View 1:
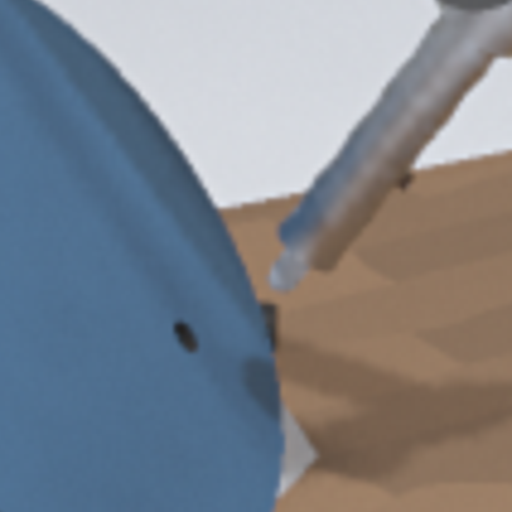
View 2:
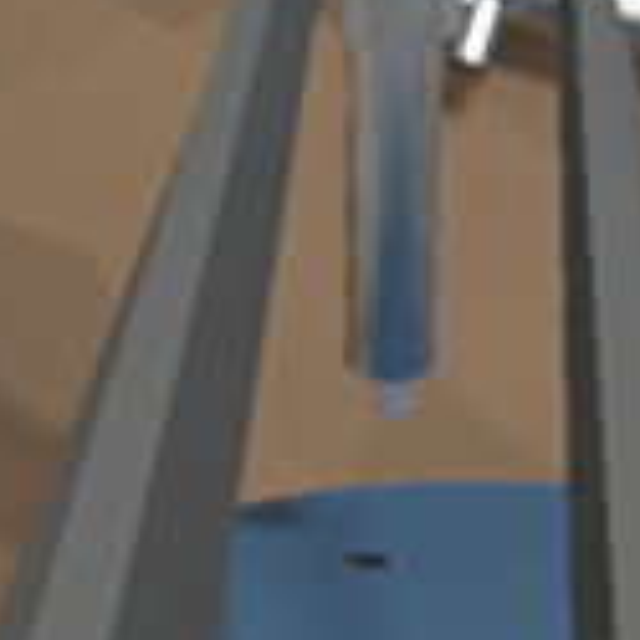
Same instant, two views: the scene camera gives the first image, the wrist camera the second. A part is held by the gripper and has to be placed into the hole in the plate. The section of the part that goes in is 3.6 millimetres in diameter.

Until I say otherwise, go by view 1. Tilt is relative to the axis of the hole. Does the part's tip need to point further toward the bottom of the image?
No
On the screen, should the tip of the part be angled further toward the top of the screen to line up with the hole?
Yes
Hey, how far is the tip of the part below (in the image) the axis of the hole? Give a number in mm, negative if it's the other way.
0
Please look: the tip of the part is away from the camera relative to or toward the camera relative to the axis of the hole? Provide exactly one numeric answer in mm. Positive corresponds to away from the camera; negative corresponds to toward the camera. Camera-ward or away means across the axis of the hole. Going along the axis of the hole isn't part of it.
-1
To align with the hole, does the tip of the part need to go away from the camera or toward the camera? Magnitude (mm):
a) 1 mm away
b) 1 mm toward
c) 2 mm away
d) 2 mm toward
a
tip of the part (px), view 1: [277, 285]
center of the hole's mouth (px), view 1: [185, 336]
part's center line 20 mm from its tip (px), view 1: [375, 157]
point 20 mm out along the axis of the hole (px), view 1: [315, 260]
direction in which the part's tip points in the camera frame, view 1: [-0.53, 0.69, 0.49]
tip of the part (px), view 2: [389, 409]
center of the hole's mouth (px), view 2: [367, 560]
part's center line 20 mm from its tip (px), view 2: [391, 222]
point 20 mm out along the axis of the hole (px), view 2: [380, 352]
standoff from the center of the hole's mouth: 15 mm
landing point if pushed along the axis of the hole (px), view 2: [379, 560]
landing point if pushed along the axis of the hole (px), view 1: [183, 341]
